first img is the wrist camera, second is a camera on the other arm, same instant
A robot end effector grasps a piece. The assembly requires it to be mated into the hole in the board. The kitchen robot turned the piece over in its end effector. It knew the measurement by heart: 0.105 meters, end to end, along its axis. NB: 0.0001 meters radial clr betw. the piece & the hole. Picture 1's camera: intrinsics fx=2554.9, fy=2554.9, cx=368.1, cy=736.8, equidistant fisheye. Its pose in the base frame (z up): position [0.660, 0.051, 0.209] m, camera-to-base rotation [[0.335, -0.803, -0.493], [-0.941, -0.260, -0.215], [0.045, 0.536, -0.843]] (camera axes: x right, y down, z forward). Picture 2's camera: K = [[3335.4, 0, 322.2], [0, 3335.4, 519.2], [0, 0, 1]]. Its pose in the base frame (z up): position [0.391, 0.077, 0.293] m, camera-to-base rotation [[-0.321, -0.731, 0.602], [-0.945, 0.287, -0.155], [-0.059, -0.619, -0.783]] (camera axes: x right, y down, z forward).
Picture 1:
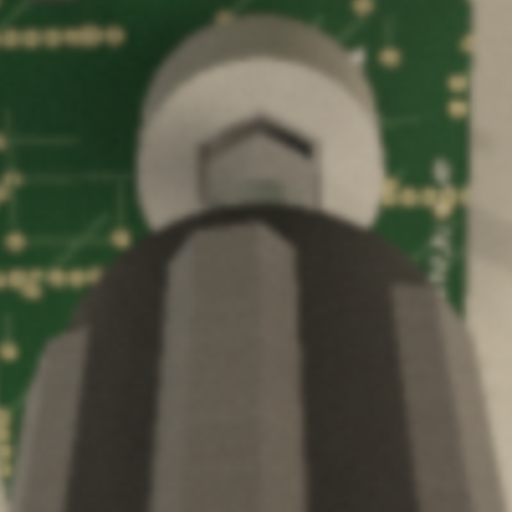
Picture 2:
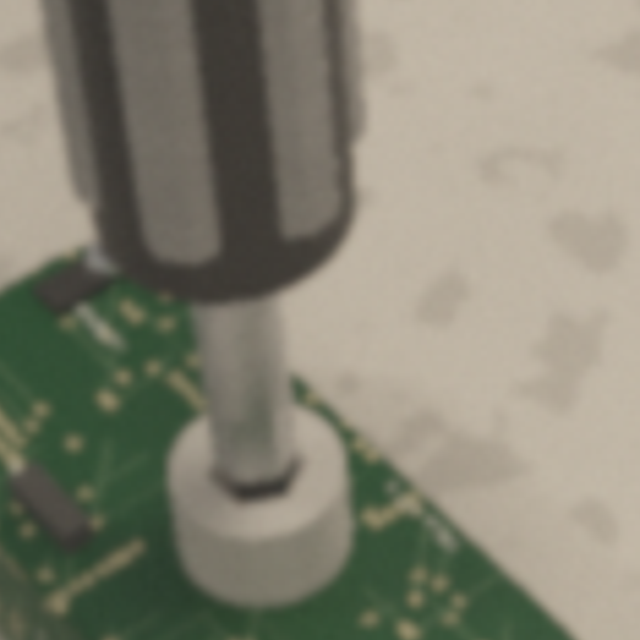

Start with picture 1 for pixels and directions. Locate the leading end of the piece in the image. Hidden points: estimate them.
[260, 186]
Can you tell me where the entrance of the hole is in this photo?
[260, 175]
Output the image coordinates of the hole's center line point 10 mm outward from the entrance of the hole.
[261, 224]
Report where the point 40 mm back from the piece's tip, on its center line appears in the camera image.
[262, 422]
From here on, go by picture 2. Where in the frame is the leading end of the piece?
[255, 454]
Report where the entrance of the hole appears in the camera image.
[256, 468]
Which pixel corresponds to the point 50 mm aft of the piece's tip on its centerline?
[211, 99]
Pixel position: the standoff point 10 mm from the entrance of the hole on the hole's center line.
[249, 404]
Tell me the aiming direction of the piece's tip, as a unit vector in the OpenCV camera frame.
[0.06, 0.62, 0.78]
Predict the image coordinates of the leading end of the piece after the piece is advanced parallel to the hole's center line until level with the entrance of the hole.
[256, 468]
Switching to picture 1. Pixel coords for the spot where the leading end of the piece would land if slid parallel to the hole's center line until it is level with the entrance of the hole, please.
[260, 176]
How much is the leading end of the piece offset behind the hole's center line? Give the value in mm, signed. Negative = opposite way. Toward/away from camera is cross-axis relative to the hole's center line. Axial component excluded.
0
